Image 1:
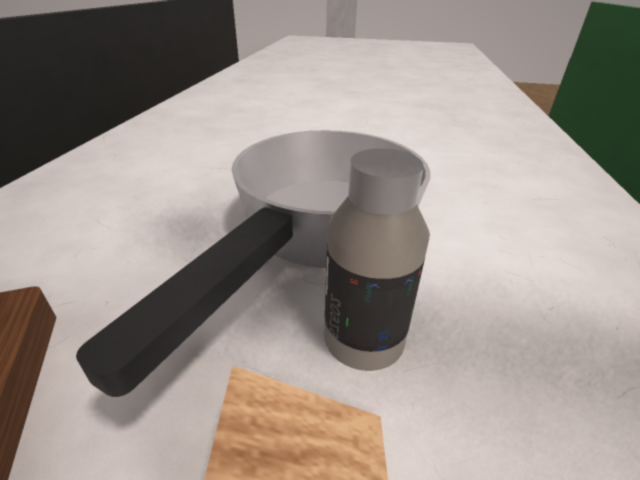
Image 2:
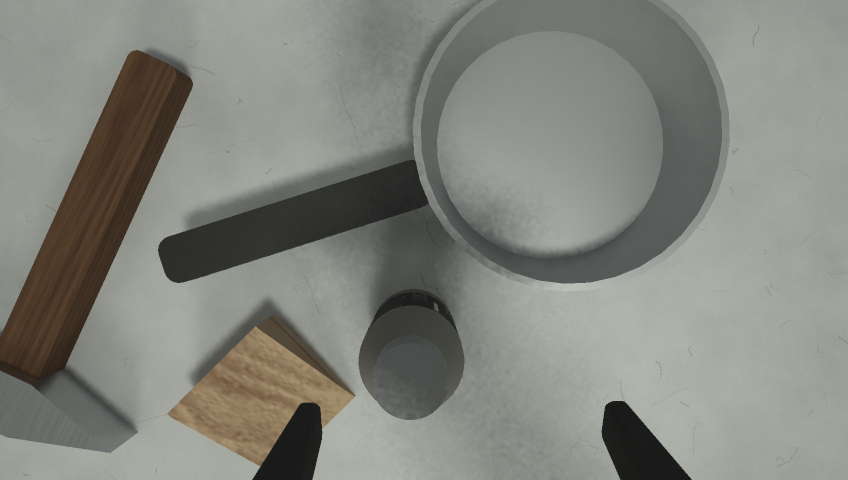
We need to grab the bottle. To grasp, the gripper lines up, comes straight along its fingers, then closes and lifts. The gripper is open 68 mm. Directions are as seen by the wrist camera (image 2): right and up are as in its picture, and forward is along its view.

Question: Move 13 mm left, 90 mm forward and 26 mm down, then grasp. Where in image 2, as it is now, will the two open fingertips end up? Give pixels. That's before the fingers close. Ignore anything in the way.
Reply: (327, 416) and (499, 415)

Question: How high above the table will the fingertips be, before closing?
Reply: 83 mm

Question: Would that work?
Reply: No

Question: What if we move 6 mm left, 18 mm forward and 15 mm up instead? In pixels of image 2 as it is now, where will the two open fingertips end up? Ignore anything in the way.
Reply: (309, 345) and (559, 344)

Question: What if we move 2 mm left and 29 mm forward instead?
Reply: (332, 389) and (565, 388)

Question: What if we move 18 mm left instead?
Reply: (246, 420) and (528, 419)

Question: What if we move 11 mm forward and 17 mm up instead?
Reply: (328, 343) and (590, 342)
